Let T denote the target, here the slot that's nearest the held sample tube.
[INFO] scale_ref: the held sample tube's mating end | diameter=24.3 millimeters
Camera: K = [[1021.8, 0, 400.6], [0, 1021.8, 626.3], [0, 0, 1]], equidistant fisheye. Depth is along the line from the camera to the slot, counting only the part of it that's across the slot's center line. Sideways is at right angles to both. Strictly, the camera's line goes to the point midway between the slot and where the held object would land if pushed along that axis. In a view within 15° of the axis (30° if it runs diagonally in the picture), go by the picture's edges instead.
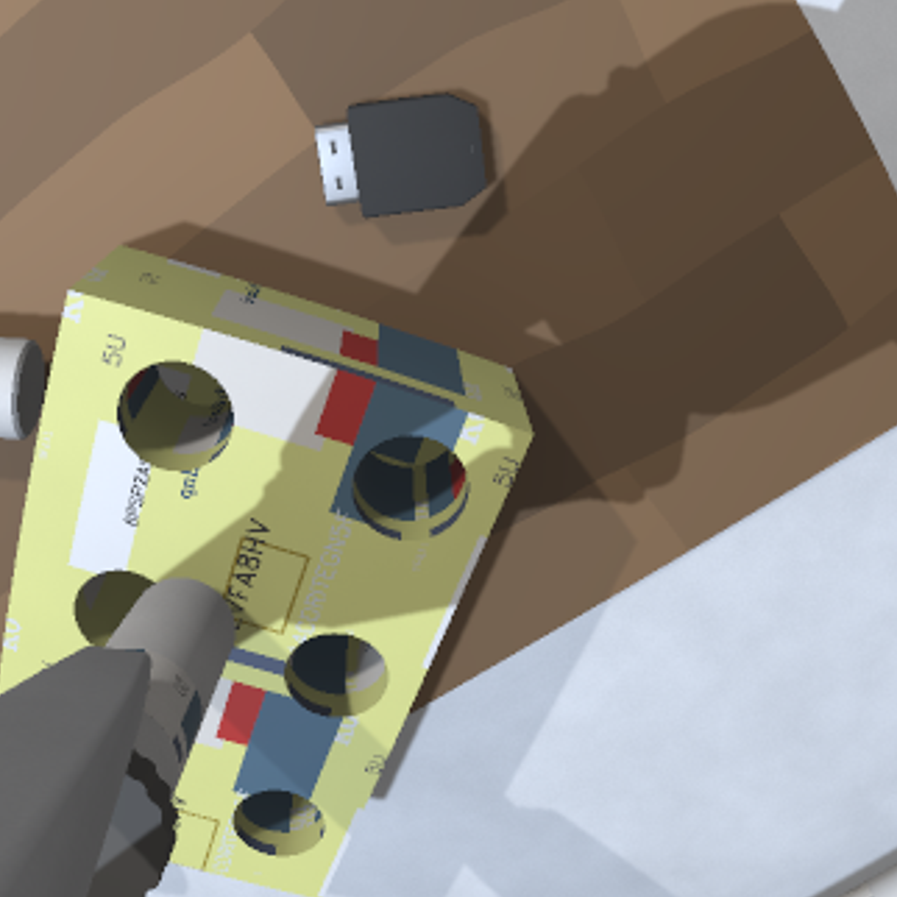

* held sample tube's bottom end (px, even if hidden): (184, 626)
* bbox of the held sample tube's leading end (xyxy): [138, 581, 230, 670]
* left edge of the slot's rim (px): (75, 598)
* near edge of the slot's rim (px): (138, 573)
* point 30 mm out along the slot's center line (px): (95, 693)
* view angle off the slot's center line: 36 degrees
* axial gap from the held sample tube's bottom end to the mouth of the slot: 4.2 mm
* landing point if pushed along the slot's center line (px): (187, 616)
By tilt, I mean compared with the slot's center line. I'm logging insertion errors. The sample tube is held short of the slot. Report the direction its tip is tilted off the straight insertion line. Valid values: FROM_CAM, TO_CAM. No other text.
FROM_CAM
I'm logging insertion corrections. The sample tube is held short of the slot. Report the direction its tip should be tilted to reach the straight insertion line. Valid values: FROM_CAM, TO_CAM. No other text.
TO_CAM
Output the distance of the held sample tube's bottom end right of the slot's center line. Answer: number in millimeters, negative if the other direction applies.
13.8
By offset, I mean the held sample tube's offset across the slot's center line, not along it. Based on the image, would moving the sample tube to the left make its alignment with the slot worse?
No
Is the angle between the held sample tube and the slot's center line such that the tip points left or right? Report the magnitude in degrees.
right, 6 degrees
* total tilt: 13 degrees
